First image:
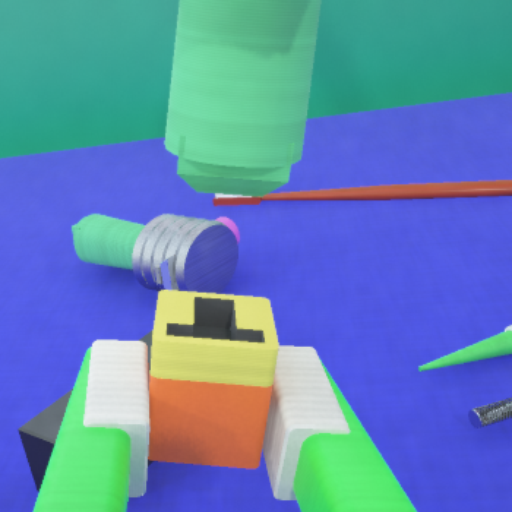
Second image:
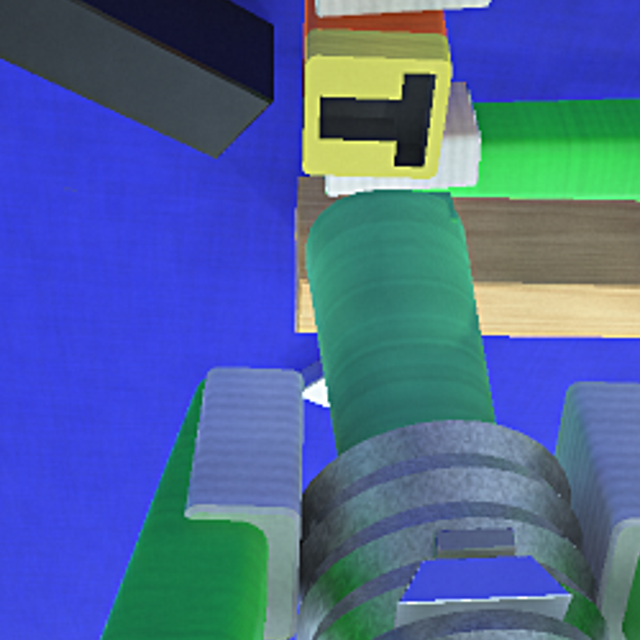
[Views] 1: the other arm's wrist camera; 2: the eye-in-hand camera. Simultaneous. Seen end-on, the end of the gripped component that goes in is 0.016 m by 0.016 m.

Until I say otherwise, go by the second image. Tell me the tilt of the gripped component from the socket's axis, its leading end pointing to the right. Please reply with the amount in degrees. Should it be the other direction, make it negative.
-3.4
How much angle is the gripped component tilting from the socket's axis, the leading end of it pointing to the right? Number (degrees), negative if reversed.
-3.4
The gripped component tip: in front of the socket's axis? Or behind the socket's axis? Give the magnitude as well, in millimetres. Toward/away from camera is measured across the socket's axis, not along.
behind, 0.1 mm
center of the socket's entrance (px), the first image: [214, 317]
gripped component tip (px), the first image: [228, 184]
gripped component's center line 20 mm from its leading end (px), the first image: [244, 45]
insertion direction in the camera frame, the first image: [-0.06, 0.87, 0.48]
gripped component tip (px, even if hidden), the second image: [379, 223]
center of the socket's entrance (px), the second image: [374, 120]
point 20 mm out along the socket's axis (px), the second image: [381, 208]
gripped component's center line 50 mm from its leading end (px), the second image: [430, 533]
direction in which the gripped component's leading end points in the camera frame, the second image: [-0.09, -0.75, 0.65]
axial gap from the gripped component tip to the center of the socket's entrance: 23.0 mm
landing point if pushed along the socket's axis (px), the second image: [372, 121]
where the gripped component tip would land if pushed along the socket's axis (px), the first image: [213, 316]
